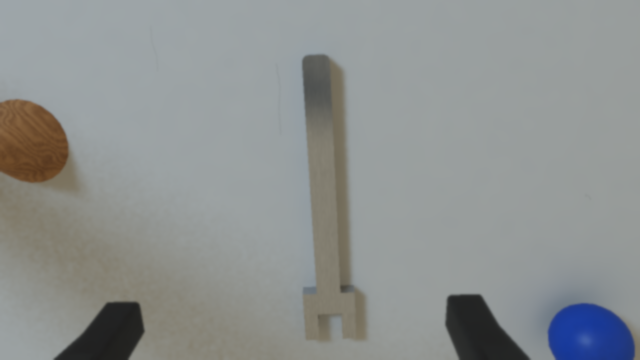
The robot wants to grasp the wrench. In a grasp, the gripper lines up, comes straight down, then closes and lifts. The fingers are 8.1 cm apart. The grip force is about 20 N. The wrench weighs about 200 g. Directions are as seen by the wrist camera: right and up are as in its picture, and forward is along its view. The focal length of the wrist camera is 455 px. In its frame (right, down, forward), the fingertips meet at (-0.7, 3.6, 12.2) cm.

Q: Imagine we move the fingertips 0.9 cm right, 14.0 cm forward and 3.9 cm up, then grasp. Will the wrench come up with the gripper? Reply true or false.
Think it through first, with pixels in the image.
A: Open fingertips: (253, 175) and (394, 172)
Their height above the table: 0.3 cm
Way in: clear.
The fingers overlap it by 0.6 cm from their tips.
Width at the pads: 1.4 cm
Once gripped, the pads press on it head-on.
Weight: about 200 g
Center of mass: (324, 222), 2.9 cm horizontally from the middle of where it's gripped
The pads can hold that.
Answer: true
